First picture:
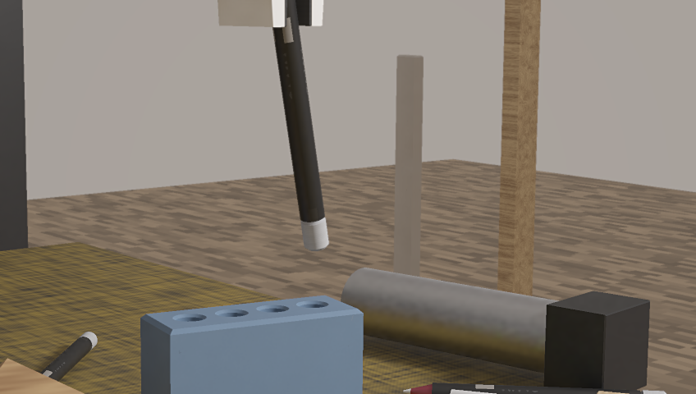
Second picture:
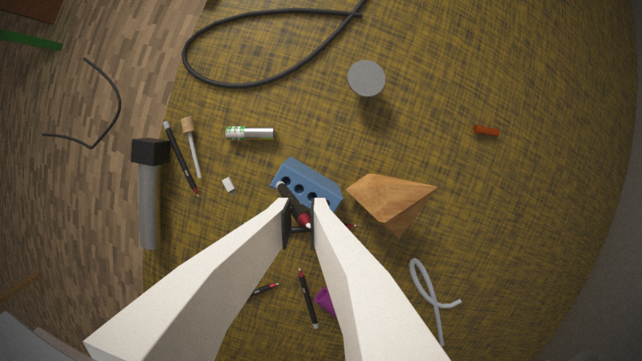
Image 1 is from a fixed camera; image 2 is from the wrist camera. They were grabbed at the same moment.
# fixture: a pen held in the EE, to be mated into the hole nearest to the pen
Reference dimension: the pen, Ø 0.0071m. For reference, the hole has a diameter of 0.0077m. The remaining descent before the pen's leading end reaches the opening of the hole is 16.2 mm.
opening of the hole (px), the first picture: (312, 304)
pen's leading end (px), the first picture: (316, 247)
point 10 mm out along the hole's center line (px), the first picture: (312, 269)
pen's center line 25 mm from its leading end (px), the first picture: (305, 166)
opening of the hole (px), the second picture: (285, 181)
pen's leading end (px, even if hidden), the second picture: (280, 185)
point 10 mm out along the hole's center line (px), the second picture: (284, 184)
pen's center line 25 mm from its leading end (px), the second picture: (285, 192)
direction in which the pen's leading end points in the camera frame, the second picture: [-0.28, -0.16, 0.95]
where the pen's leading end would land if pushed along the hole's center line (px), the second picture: (283, 181)
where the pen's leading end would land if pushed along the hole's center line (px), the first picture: (316, 303)
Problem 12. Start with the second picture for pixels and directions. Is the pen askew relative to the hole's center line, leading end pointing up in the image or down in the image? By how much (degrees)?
1° down
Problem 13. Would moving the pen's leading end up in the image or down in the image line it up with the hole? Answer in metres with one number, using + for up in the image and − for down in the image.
-0.0001
